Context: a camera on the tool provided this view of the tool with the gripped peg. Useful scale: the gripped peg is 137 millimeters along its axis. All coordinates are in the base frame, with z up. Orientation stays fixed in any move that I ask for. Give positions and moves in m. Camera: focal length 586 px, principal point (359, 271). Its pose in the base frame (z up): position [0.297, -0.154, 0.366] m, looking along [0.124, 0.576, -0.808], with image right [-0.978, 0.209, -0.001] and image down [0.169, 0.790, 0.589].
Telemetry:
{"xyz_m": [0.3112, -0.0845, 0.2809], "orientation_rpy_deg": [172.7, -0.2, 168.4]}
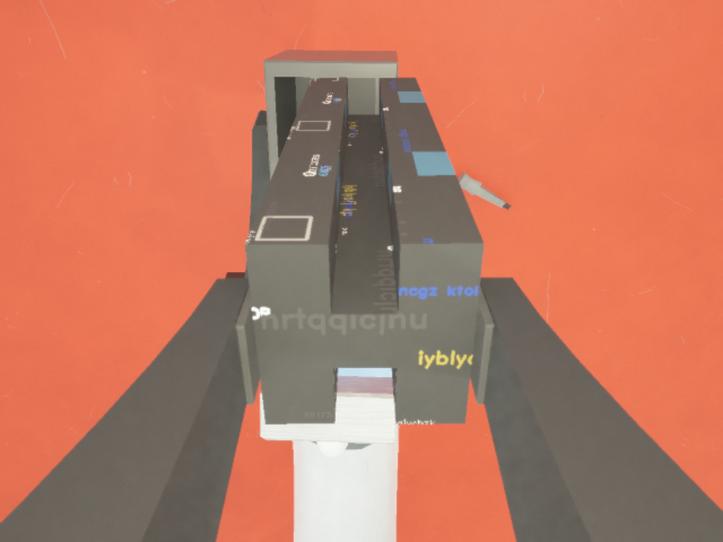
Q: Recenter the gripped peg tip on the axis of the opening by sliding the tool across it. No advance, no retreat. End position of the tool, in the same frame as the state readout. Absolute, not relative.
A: [0.3262, -0.0865, 0.2805]
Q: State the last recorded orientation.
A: [172.7, -0.2, 168.4]
